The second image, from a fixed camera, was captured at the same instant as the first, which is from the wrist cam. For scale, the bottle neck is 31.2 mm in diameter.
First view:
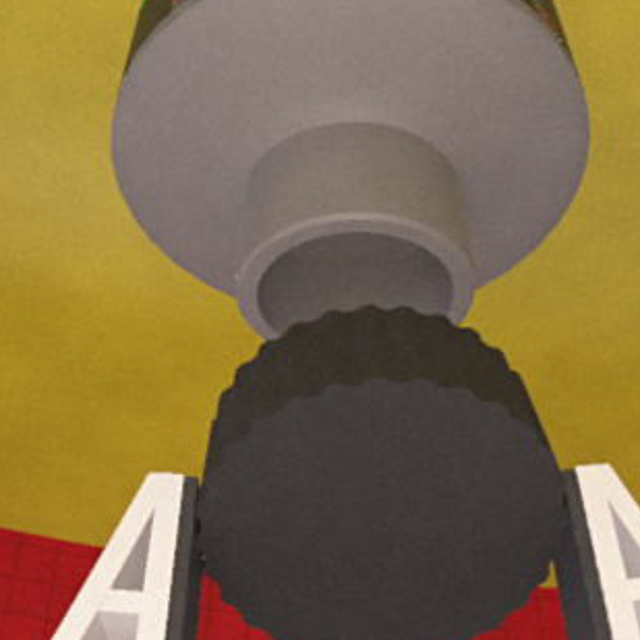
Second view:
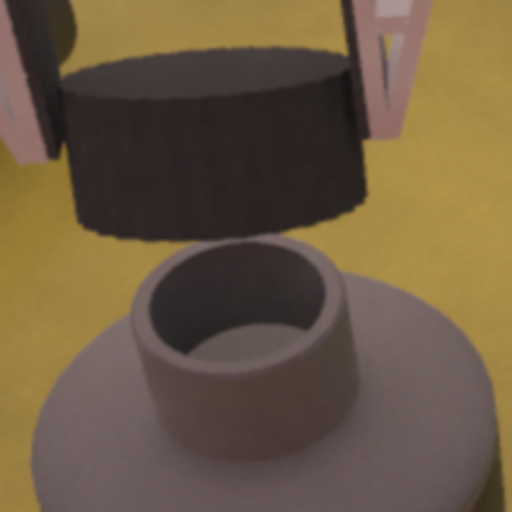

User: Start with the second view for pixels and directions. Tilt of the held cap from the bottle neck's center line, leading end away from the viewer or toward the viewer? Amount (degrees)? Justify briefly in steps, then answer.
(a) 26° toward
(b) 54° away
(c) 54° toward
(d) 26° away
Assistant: If it were straight, the held cap would be seen about 51° from end-on
It's seen about 77° from end-on
Its tail end leans 77 - 51 = 26° away from the viewer, so its leading end points toward the viewer
Answer: a
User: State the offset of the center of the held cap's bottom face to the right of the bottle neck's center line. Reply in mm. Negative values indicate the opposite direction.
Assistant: +1.0
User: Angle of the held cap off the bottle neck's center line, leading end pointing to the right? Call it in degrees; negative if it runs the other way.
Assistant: -5
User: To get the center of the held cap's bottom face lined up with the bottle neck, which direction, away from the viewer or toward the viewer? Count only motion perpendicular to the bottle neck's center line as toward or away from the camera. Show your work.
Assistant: The second view: leading end at (224, 205), bottle neck at (237, 300)
The first view: leading end at (373, 448), bottle neck at (355, 298)
Let g be the gap along the axis, d the offset away from the second view's camera, and s the offset to the right in the second view
s ≈ 1.0 mm
In the second view it looks 12.7 mm out along the axis: 0.75 g + 0.66 d = 12.7
In the first view it looks 18.5 mm out along the axis: 0.76 g - 0.64 d - 0.09 s = 18.5
Solving: g = 20.8 mm, d = -4.4 mm
Answer: away
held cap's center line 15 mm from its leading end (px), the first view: (382, 519)
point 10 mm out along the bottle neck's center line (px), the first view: (357, 359)
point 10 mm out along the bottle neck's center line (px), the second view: (225, 247)
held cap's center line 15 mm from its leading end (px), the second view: (210, 94)
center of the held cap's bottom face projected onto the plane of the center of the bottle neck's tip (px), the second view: (248, 318)
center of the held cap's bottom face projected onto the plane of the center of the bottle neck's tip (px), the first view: (368, 317)
